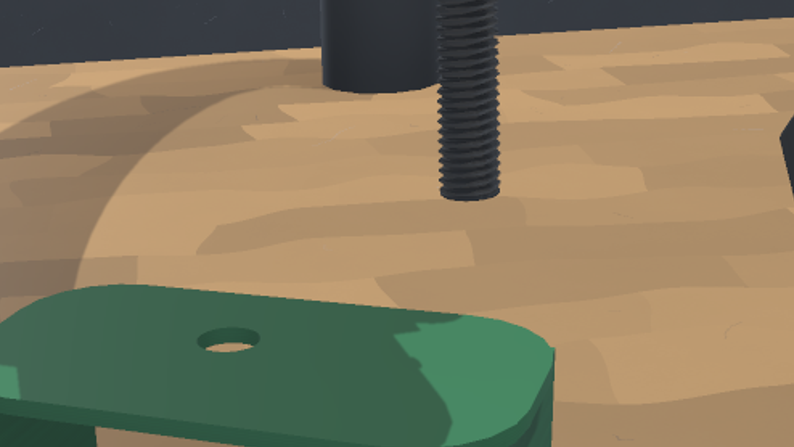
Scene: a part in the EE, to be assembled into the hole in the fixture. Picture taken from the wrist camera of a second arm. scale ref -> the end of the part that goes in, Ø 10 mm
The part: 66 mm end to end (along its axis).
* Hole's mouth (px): (228, 339)
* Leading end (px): (470, 193)
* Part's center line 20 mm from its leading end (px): (467, 69)
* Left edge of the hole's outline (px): (196, 340)
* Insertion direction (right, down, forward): [0.05, 0.91, 0.41]
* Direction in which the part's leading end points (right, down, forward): [0.08, 0.92, 0.38]
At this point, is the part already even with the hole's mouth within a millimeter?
No
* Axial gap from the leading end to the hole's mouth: 20.8 mm
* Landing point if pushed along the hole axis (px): (468, 313)
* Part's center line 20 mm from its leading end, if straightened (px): (471, 70)
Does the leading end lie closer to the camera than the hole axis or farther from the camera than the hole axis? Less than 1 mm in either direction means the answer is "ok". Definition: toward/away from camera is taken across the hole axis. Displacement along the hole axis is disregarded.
Farther
